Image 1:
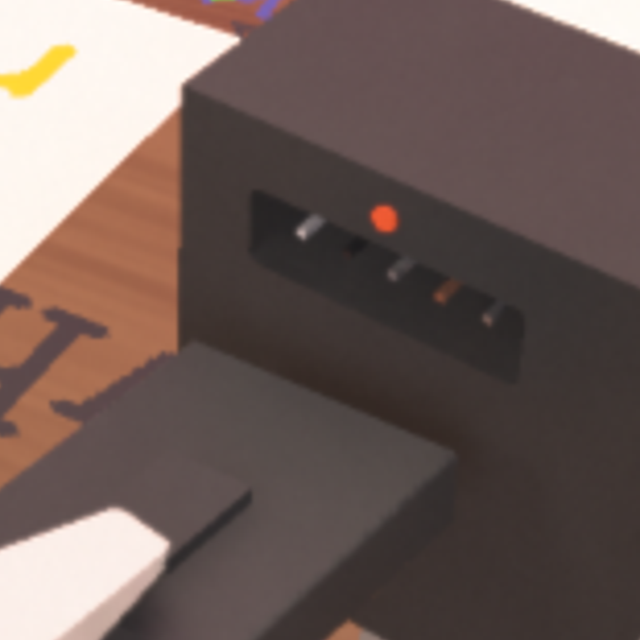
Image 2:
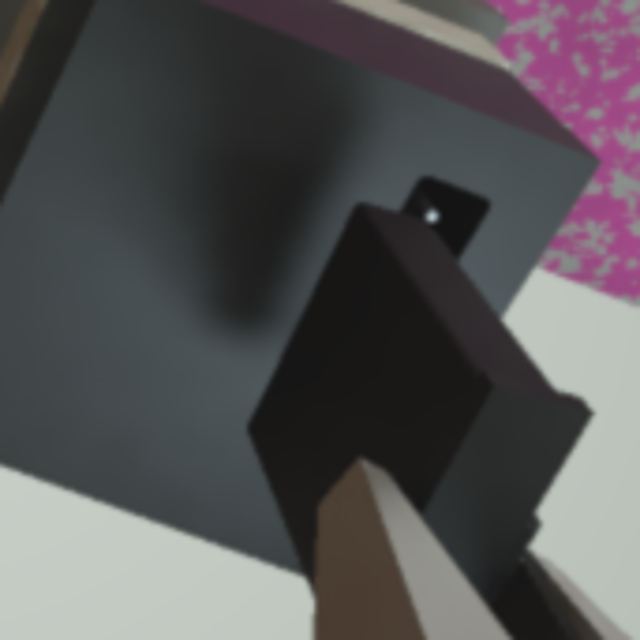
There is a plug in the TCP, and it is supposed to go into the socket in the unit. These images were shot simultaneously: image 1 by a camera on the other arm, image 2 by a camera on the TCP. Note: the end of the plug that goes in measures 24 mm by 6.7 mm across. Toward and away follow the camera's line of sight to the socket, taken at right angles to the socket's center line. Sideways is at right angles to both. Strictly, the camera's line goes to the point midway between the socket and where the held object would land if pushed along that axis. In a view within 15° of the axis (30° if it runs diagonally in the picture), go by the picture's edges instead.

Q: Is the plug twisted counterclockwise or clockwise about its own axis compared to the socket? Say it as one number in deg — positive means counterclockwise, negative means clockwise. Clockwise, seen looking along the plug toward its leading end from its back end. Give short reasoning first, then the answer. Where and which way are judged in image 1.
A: Across its leading end, its midline runs from (192, 372) to (457, 488)
Matched to the socket, that would run from (192, 363) to (456, 497)
So it's rolled about 4° counterclockwise
=> +4

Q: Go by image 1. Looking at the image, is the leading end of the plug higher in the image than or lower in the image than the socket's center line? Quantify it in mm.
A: Lower, 4.9 mm

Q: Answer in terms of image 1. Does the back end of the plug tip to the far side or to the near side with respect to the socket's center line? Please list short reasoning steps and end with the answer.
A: If it were straight, the plug would be seen about 51° from end-on
It's seen about 48° from end-on
Its back end leans 51 - 48 = 3° to the near side, so its leading end points to the far side
=> Near side

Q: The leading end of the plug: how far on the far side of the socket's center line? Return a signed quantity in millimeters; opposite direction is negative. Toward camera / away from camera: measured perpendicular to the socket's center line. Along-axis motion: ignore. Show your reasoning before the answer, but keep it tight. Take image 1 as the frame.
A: Image 1: leading end at (320, 428), socket at (381, 285)
Image 2: leading end at (333, 328), socket at (390, 299)
Let g be the gap along the axis, d the offset away from image 1's camera, and s the offset downward in image 1
s ≈ 4.9 mm
In image 1 it looks 10.5 mm out along the axis: 0.75 g + 0.66 d - 0.01 s = 10.5
In image 2 it looks 0.1 mm out along the axis: 0.52 g - 0.85 d + 0.08 s = 0.1
Solving: g = 8.9 mm, d = 5.8 mm
=> +5.8

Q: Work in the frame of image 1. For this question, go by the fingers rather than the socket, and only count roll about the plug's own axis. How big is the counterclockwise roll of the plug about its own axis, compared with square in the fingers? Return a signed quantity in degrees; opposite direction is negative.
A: +14

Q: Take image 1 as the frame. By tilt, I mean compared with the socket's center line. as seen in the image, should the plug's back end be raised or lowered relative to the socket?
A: it should be lowered.

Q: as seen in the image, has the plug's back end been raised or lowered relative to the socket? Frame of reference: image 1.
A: it's been raised.

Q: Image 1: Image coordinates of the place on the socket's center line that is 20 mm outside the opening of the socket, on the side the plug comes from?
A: (222, 425)

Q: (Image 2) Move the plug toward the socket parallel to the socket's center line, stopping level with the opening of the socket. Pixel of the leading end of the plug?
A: (311, 281)

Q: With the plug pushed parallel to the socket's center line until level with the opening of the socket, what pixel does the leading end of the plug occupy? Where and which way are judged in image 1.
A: (388, 366)
